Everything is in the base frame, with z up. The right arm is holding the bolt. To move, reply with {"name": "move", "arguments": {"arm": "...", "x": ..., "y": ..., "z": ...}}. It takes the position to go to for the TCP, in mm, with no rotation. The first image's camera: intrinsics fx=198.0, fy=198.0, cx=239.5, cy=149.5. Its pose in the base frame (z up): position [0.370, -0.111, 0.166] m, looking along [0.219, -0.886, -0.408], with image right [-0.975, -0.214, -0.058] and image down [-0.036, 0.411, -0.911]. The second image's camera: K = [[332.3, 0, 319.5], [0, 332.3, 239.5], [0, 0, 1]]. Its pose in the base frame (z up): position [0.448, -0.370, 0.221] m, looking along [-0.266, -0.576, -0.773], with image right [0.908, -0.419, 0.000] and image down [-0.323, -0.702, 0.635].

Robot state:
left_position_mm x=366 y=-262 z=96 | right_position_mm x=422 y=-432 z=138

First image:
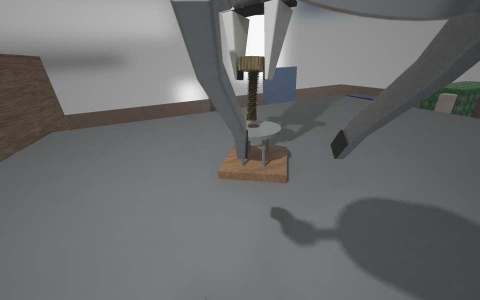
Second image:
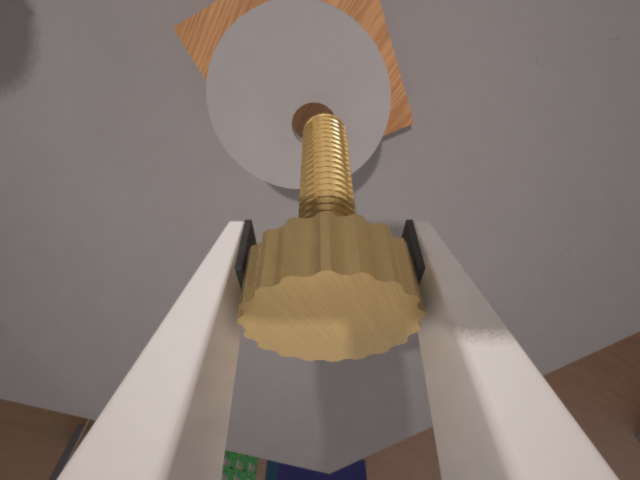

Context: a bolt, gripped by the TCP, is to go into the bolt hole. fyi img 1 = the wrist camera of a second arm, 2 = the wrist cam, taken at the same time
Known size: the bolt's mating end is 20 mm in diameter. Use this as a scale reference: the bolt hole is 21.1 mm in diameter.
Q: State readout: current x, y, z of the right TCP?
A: x=422 y=-432 z=138
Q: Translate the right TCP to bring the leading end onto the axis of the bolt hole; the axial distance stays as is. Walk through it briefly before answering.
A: Now at x=422 y=-432 z=138
Move by x=-4 y=2 z=0
x: 422 - 4 = 418
y: -432 + 2 = -430
z: 138 + 0 = 138
Answer: {"name": "move", "arguments": {"arm": "right", "x": 418, "y": -430, "z": 138}}
